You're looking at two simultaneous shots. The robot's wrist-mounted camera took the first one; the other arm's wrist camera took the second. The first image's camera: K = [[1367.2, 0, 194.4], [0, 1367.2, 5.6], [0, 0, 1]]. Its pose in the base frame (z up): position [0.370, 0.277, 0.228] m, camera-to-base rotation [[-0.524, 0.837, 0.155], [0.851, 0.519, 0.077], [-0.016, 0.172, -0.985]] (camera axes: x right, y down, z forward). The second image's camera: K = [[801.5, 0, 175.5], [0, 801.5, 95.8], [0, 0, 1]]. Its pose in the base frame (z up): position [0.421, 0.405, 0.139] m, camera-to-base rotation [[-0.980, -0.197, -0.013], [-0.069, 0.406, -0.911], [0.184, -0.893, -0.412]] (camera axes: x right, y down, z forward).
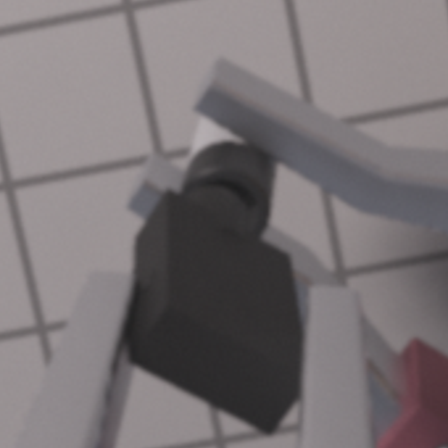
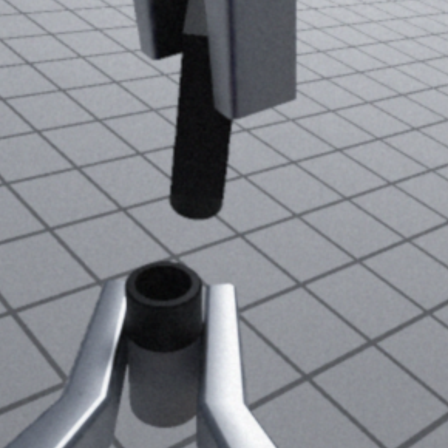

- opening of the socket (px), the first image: (223, 211)
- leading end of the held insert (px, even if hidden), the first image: (210, 215)
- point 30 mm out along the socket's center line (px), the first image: (195, 347)
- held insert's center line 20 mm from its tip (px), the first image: (216, 307)
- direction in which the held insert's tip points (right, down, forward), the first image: [-0.02, -0.32, 0.95]
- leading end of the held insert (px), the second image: (195, 203)
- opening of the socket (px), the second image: (163, 282)
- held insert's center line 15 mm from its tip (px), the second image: (204, 118)
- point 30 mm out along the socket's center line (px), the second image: (159, 102)
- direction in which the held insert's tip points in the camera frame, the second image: [-0.07, 0.86, 0.50]
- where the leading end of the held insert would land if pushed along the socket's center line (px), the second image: (195, 270)
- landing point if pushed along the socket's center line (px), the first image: (221, 169)
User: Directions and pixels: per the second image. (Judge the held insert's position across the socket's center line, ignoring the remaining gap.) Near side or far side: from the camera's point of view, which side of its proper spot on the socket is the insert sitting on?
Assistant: Far side
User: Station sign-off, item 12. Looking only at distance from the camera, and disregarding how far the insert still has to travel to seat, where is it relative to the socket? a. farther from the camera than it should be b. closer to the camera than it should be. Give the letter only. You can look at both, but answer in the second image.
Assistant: a
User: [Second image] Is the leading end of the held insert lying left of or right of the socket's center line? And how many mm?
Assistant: 5.0 mm right
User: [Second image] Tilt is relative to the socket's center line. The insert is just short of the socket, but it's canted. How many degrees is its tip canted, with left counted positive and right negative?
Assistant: +4.4°
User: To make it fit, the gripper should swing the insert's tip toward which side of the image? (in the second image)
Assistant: Right
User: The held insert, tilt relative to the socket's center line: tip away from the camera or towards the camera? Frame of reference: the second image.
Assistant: away
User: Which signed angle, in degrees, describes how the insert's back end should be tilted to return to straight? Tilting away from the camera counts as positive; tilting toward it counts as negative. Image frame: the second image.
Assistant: +6.4°
